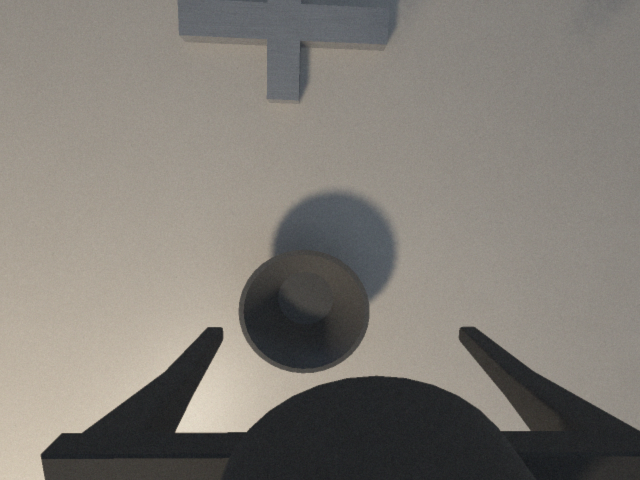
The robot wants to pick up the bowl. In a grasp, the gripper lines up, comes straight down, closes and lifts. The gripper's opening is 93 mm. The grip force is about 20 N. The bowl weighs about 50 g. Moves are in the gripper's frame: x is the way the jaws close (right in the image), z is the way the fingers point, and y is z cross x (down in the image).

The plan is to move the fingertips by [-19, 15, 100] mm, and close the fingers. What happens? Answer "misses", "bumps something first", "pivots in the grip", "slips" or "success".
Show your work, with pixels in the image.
Open fingertips: [237, 287] and [369, 287]
Their height above the table: 23 mm
Way in: clear.
The fingers overlap it by 10 mm from their tips.
Width at the pads: 84 mm
Once gripped, the pads press on it about 5° from head-on.
Weight: about 50 g
Center of mass: [305, 303], 16 mm horizontally from the middle of where it's gripped
The pads can hold that.
Answer: success
